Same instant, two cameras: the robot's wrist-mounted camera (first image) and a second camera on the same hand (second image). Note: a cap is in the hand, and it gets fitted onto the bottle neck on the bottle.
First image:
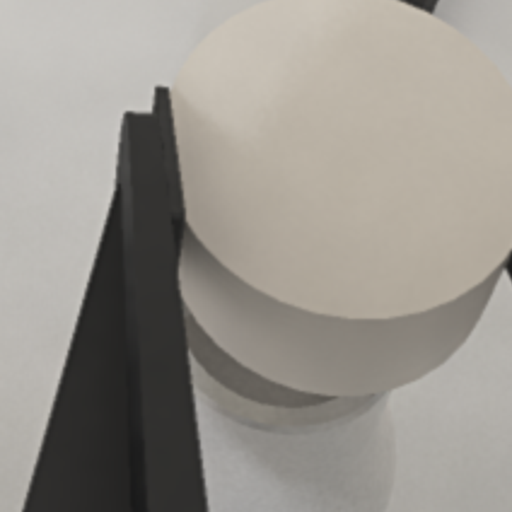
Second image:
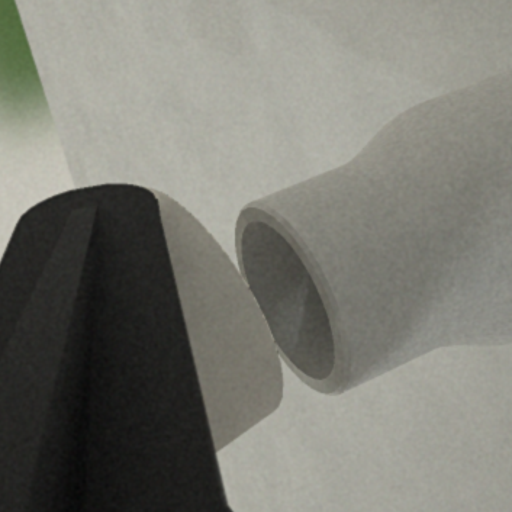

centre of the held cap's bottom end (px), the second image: [197, 300]
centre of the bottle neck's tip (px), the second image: [284, 300]
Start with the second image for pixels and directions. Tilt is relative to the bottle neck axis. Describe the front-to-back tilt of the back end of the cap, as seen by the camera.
Leaning toward the camera
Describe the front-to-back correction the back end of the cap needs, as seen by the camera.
Leaning away from the camera
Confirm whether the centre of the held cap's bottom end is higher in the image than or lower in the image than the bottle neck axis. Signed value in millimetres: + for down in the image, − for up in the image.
-5
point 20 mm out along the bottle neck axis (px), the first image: [300, 207]
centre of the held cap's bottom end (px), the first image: [327, 230]
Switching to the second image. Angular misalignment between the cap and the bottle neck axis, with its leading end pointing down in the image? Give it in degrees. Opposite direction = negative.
-9
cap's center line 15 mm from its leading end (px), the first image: [339, 167]
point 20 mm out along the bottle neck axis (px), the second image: [162, 353]
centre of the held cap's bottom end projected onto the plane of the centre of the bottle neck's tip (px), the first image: [313, 289]
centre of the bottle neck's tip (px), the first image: [279, 306]
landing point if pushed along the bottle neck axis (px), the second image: [271, 268]
